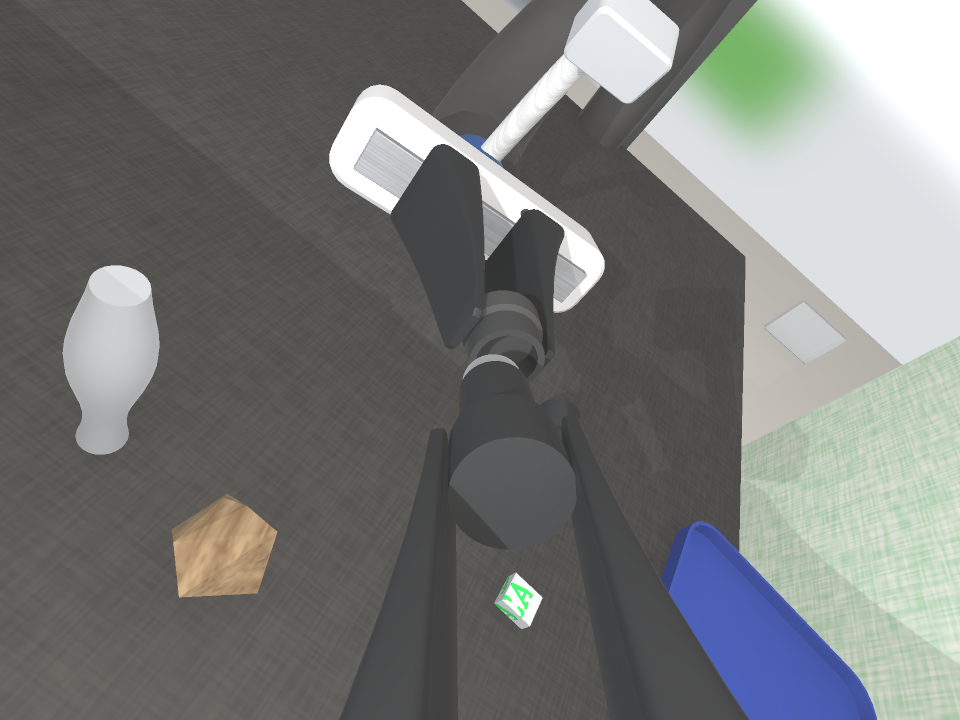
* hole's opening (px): (507, 361)
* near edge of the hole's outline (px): (503, 336)
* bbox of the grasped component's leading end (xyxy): [463, 354, 520, 407]
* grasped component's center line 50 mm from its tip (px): (507, 463)
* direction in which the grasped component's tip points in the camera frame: [-0.05, -0.33, 0.94]

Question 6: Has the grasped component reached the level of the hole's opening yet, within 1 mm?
no
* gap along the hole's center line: 12.4 mm
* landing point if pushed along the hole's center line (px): (488, 357)
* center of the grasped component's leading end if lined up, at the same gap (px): (511, 385)

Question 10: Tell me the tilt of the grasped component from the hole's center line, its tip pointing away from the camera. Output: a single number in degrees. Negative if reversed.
18

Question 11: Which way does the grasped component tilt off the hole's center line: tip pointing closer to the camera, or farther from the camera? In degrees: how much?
farther, 18 deg

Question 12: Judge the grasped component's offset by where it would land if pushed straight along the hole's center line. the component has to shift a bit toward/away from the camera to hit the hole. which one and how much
away, 2.6 mm

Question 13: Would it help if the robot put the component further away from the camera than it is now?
Yes

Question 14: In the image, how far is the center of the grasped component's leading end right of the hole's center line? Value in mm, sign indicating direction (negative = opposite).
-5.7

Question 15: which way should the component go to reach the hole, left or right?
right
